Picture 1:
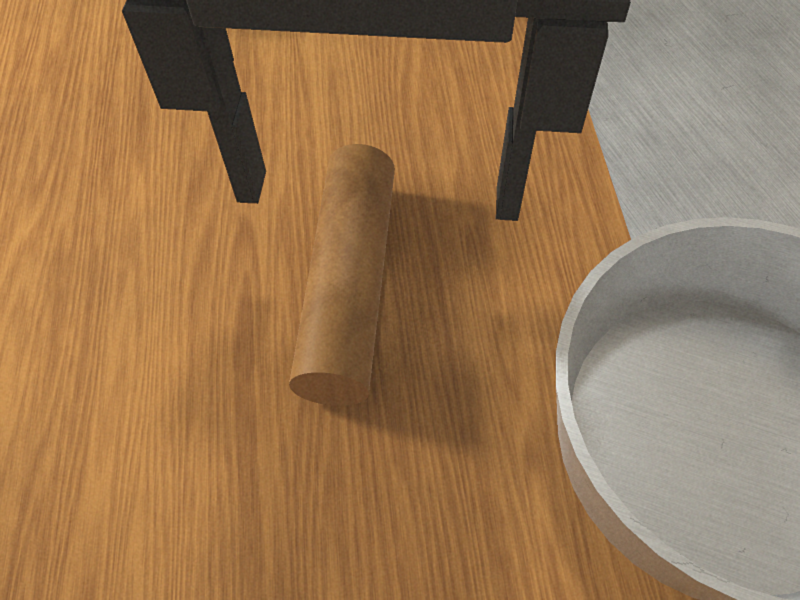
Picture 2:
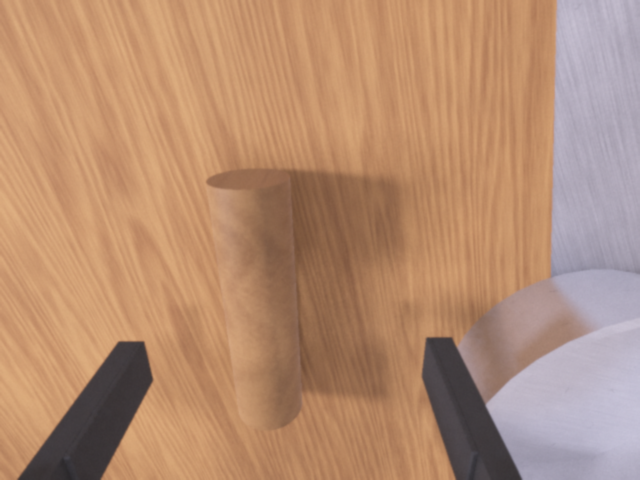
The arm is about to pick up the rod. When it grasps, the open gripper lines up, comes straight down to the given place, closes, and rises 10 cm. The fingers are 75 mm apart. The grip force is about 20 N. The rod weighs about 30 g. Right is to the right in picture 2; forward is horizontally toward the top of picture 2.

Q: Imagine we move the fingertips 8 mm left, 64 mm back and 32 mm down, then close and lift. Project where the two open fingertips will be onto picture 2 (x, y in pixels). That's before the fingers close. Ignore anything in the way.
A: [188, 429] and [369, 426]

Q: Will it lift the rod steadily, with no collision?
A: No

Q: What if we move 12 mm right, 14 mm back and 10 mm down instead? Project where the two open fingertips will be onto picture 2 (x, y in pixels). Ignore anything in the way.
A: [207, 375] and [447, 372]

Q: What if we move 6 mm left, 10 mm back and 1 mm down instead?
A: [134, 387] and [396, 384]

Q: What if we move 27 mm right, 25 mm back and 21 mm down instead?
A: [263, 376] and [477, 373]

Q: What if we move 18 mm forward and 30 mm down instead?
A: [176, 255] and [406, 252]
